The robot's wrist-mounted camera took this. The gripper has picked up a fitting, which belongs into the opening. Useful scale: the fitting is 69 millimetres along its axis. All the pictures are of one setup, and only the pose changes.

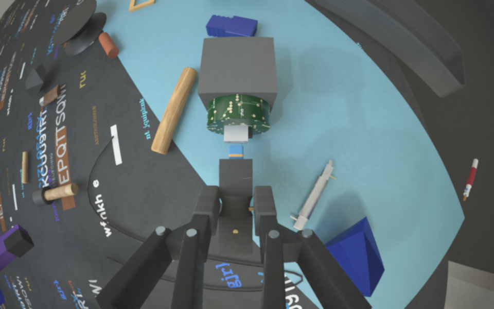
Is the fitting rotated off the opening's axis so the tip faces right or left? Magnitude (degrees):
0°
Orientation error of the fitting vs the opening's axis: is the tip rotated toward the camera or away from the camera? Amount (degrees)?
0°
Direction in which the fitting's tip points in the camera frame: [0.00, -0.99, 0.14]

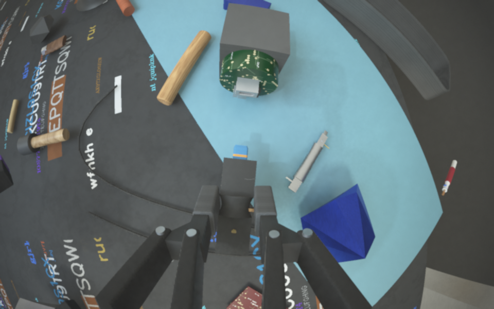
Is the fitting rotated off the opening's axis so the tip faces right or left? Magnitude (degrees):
0°
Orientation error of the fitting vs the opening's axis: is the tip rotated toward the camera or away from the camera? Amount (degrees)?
0°
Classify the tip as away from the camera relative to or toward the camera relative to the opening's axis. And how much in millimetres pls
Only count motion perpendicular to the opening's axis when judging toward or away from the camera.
Toward, 0.4 mm
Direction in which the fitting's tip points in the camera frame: [0.09, -0.99, 0.15]

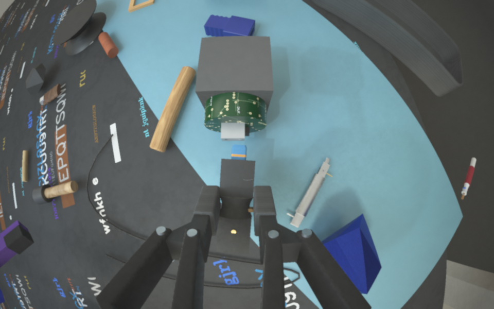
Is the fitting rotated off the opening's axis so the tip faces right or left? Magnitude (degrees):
Right, 3°
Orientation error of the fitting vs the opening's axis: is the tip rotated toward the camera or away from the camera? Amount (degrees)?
Toward, 6°
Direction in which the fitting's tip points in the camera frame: [0.07, -1.00, 0.04]

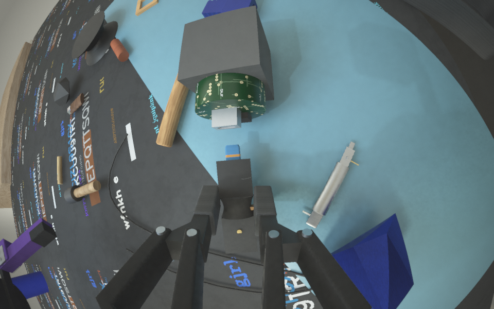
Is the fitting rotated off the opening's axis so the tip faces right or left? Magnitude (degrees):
Left, 4°
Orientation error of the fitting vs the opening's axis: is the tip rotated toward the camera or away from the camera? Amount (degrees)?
Toward, 5°
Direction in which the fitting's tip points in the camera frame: [-0.08, -1.00, 0.01]
